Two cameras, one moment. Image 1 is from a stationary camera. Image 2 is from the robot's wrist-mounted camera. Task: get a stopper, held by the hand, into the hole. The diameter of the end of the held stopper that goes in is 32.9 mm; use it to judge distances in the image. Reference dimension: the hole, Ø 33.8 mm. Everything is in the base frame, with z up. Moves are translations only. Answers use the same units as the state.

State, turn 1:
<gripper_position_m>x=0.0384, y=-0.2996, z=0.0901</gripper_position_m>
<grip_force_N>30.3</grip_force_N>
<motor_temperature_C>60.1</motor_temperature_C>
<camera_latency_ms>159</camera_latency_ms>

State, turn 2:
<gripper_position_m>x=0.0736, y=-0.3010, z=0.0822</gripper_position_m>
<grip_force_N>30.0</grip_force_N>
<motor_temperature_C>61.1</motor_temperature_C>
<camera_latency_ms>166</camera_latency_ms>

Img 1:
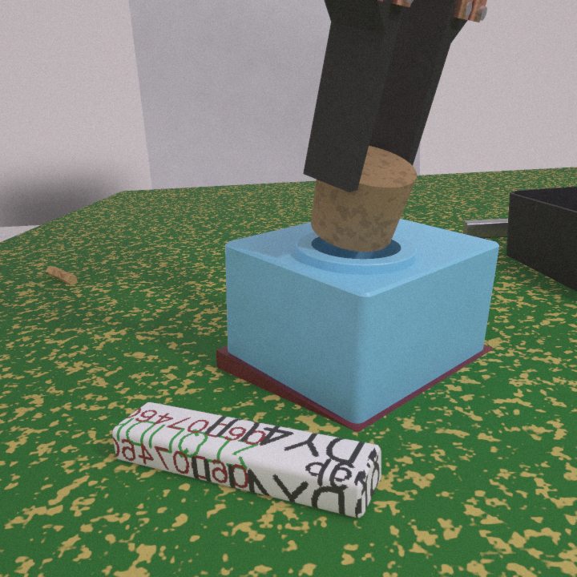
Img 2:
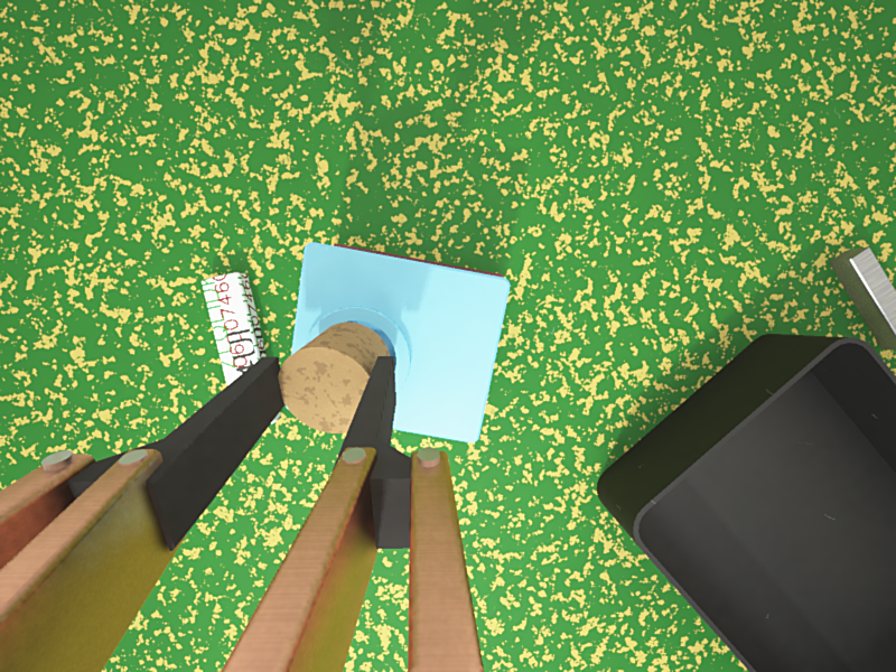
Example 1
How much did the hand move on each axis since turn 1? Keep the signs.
x=0.0352, y=-0.0014, z=-0.0079
